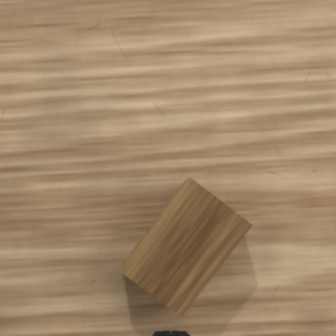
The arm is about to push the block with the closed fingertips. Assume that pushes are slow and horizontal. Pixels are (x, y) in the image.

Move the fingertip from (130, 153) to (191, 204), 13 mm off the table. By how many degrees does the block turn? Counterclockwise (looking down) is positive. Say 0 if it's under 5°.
-28
